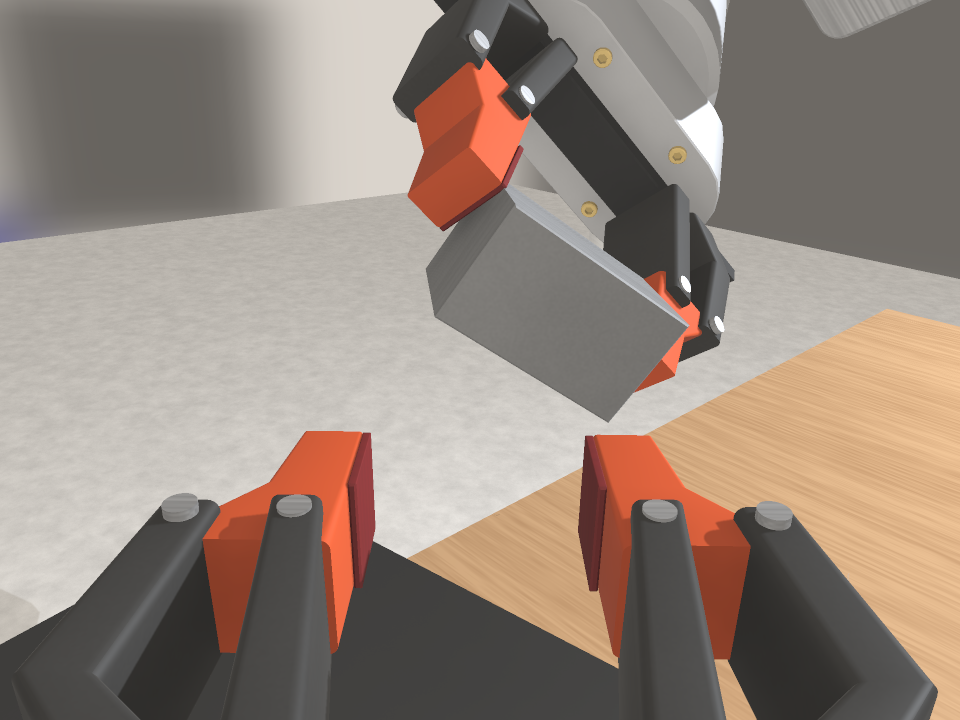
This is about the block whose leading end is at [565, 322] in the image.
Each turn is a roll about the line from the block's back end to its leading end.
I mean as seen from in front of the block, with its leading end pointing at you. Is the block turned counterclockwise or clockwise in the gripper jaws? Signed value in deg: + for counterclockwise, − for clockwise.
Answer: 12

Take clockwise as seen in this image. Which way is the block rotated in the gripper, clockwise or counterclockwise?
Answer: counterclockwise

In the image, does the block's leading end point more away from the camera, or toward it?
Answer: toward
